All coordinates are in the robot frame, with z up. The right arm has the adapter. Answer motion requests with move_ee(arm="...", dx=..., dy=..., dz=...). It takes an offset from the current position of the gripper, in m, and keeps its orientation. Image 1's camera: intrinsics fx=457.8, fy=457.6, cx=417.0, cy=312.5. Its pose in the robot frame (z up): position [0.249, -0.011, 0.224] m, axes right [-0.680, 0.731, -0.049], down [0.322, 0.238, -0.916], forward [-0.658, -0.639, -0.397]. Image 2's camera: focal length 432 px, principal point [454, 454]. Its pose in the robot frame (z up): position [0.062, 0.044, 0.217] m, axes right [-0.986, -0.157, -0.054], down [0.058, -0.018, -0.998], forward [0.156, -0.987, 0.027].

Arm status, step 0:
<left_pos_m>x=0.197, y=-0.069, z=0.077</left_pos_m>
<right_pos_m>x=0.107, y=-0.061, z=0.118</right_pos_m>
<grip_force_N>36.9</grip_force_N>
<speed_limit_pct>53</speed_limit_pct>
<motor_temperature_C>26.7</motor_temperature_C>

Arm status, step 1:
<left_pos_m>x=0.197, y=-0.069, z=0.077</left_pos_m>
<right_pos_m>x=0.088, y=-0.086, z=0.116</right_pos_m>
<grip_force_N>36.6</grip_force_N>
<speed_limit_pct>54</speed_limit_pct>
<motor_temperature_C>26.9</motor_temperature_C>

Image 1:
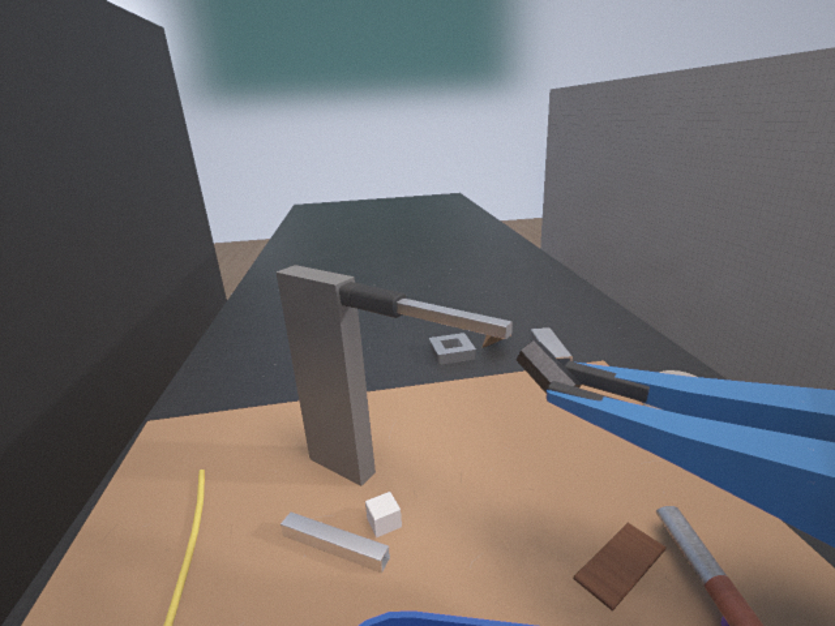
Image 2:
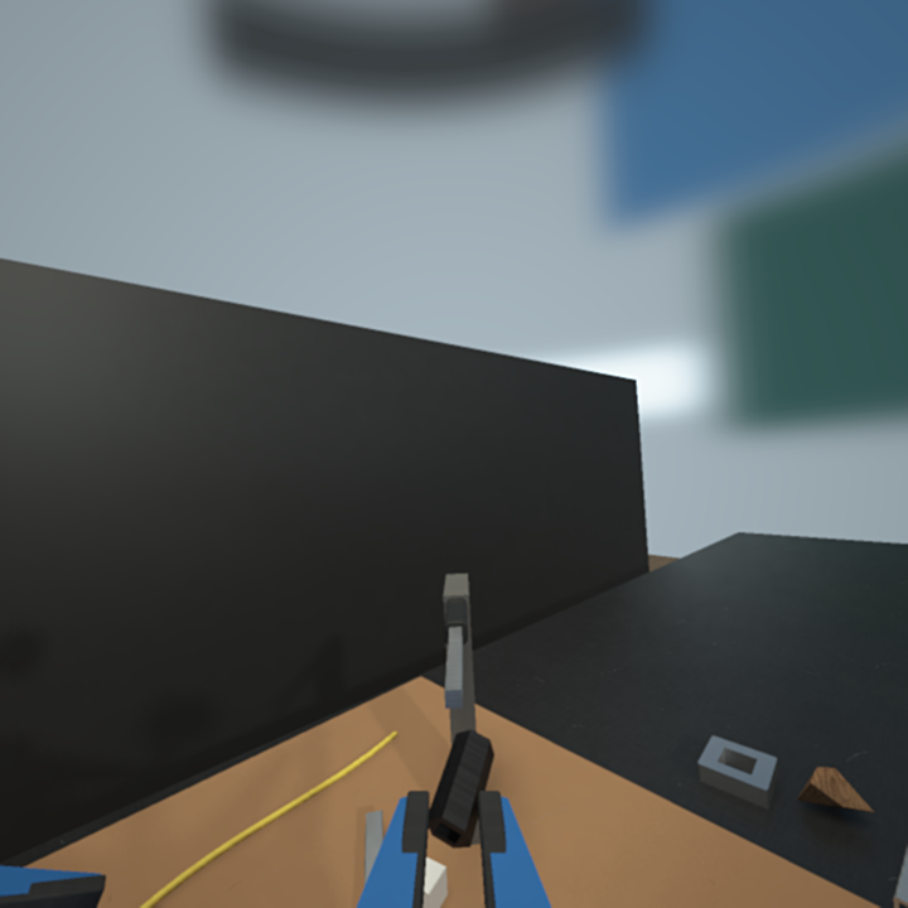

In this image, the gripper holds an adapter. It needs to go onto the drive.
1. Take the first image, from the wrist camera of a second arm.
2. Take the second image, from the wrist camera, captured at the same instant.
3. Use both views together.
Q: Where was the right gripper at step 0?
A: x=0.107, y=-0.061, z=0.118
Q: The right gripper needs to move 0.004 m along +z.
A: move_ee(arm="right", dx=0.000, dy=0.000, dz=0.004)
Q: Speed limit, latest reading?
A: 54%
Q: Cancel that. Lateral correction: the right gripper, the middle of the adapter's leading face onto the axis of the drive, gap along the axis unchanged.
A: move_ee(arm="right", dx=0.007, dy=0.001, dz=0.012)
